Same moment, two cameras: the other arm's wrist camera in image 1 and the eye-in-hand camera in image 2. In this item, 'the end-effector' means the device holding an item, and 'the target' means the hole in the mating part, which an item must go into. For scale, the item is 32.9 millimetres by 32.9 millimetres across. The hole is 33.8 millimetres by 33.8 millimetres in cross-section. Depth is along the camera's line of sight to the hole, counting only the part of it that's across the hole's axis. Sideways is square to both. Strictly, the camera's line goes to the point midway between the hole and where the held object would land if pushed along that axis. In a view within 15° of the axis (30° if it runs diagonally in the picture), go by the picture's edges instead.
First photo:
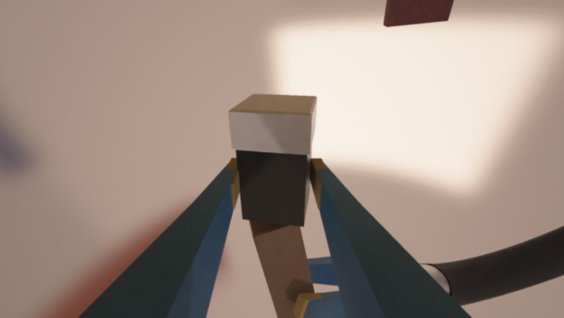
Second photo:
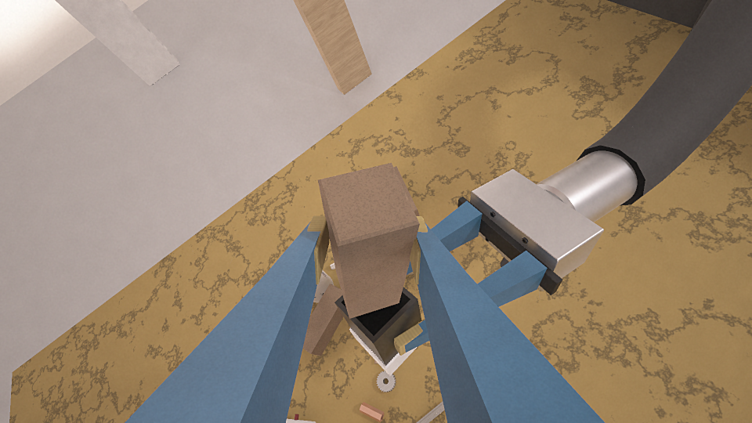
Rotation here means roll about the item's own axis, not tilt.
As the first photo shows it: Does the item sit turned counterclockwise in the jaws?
No

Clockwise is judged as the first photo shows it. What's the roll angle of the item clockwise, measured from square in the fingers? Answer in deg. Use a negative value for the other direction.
17.6
